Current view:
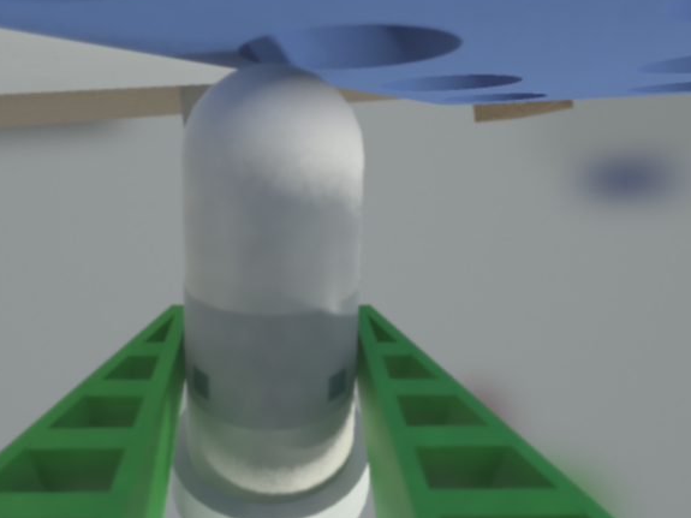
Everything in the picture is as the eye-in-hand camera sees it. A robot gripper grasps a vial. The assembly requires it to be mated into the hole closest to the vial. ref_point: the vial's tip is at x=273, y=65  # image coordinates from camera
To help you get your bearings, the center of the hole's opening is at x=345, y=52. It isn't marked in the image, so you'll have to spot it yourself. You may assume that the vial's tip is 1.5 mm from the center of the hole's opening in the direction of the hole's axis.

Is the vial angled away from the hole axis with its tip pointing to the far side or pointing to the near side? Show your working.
Tip at x=273, y=65
50 mm back along its center line: x=271, y=381
If it were straight, that would be at x=276, y=393
The difference has a component of 11.3 px to the far side
At about 3.7 px/mm, that's 11.3 / 3.7 = 3.1 mm
Its tail end leans asin(3.1 / 50) = 4° that way, so its tip points to the near side
=> Near side
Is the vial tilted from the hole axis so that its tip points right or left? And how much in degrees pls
Right, 1 degree
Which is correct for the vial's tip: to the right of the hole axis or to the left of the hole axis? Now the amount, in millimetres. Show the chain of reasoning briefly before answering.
Tip at x=273, y=65, hole at x=345, y=52
Gap along the axis ≈ 1.5 mm
Pushed straight in, it lands at x=273, y=54
Its miss has a component of 72.7 px left
Scale that way ≈ 6.97 px/mm
Offset = 72.7 / 6.97 = 10.4 mm
=> Left, 10.4 mm
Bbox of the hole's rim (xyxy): [238, 24, 461, 69]
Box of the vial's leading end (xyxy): [254, 63, 291, 66]
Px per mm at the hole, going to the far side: 1.5
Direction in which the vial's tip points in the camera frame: [0.01, -0.99, -0.14]
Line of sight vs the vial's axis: 84 degrees
